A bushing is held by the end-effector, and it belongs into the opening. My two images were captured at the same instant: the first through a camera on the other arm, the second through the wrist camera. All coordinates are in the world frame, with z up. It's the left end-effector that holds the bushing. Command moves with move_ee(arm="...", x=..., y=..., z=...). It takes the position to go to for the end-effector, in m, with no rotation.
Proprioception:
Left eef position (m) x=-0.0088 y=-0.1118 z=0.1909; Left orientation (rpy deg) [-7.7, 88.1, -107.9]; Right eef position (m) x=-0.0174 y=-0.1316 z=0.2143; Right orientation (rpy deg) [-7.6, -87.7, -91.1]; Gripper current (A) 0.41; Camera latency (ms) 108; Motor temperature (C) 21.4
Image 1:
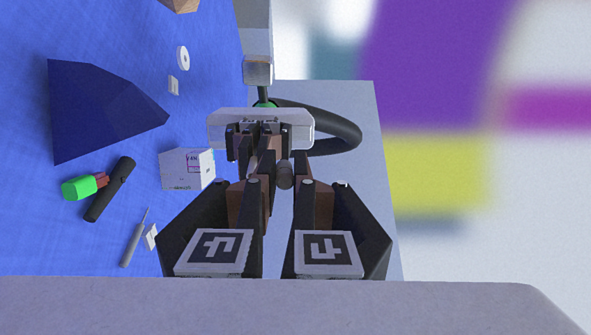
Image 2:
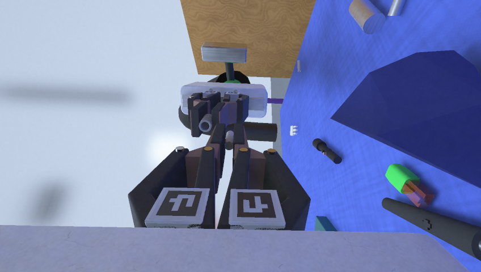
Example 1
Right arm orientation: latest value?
[-7.6, -87.7, -91.1]
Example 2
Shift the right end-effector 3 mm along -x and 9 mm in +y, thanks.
move_ee(arm="right", x=-0.0204, y=-0.1226, z=0.2143)
